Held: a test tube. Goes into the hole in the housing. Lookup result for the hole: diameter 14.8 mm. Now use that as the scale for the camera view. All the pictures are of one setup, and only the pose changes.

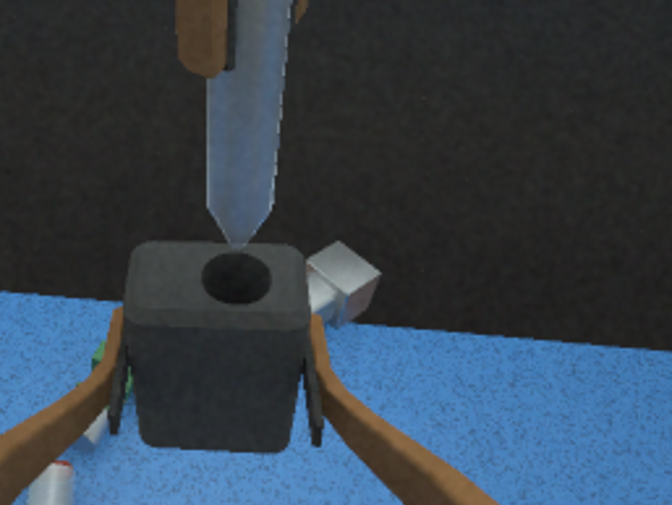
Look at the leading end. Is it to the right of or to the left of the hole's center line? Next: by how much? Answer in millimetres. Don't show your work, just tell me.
0.0 mm
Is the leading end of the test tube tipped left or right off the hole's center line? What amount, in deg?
0 degrees
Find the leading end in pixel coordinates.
(237, 243)
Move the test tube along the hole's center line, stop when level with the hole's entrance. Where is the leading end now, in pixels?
(236, 277)

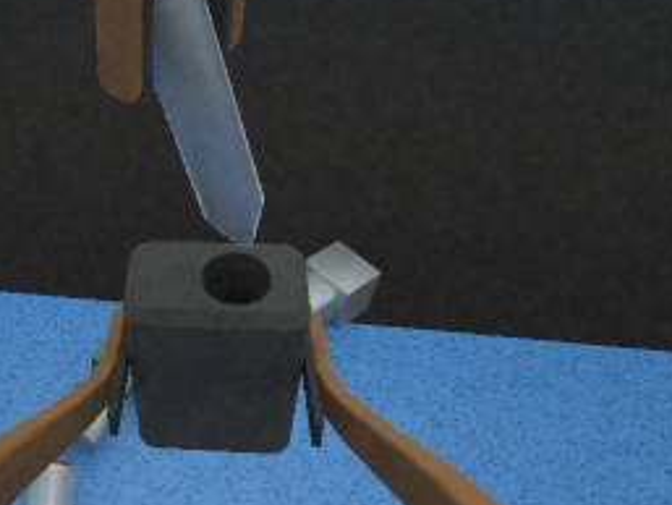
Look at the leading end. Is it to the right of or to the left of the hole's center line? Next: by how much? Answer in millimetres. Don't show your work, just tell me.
right, 1.6 mm
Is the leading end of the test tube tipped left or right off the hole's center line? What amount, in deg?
right, 16 degrees
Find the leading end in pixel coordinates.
(246, 243)
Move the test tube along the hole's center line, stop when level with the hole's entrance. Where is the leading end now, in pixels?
(244, 265)

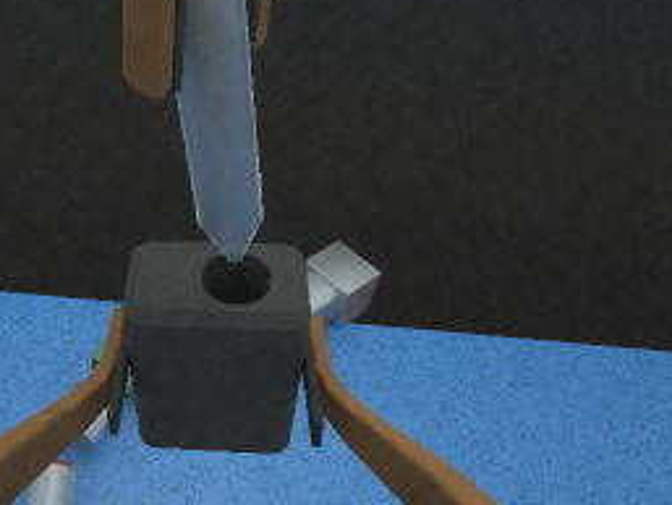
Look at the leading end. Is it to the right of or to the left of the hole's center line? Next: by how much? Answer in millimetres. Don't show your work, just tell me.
left, 0.4 mm
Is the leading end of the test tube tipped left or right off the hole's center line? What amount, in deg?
right, 7 degrees
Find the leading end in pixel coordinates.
(235, 257)
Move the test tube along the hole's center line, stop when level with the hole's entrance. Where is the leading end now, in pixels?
(233, 284)
